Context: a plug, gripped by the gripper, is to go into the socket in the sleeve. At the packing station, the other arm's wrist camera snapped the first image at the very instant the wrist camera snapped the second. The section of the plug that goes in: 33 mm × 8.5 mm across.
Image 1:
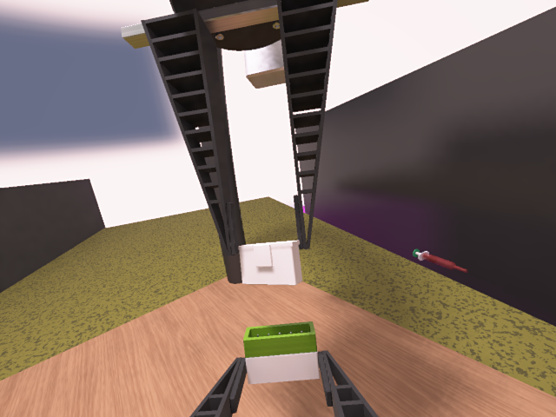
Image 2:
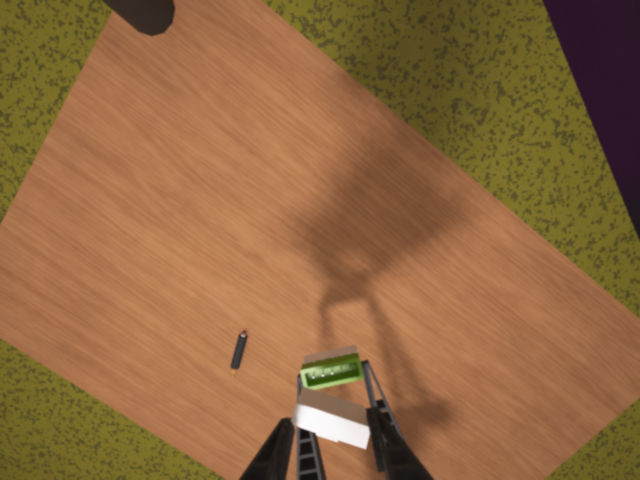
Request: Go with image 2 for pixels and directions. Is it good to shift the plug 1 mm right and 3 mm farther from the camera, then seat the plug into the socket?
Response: Not yet. That move goes the wrong way. Tilt the plug's rear end 6.0 degrees farther from the camera, pivoting on its leading end. Turn it 28.1 degrees counterclockwise, as seen from its rear end. Move the plug 1 mm right and 3 mm closer to the camera. Then guide it straight in.
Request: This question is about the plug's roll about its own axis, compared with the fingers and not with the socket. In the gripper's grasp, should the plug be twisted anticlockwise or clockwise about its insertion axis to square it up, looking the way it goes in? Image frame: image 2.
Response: Anticlockwise
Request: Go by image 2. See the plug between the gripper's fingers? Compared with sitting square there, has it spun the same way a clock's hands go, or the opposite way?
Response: It has spun the same way as a clock's hands, by 23.4°.
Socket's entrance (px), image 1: (279, 330)
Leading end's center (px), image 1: (271, 282)
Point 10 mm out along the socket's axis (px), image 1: (277, 312)
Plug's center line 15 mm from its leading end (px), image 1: (268, 254)
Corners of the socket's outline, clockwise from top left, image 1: (250, 328), (309, 323), (311, 332), (247, 337)
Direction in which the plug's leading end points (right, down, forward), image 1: [0.11, 0.99, -0.07]
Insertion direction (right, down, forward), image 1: [0.11, 0.99, 0.03]
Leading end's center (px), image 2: (331, 404)
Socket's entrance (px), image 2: (332, 374)
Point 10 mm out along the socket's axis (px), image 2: (332, 382)
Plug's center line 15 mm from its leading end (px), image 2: (330, 419)
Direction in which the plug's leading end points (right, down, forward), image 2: [0.07, 0.12, 0.99]
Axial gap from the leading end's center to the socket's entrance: 27 mm
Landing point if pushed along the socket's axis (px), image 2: (331, 378)
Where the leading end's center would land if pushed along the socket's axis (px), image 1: (277, 333)
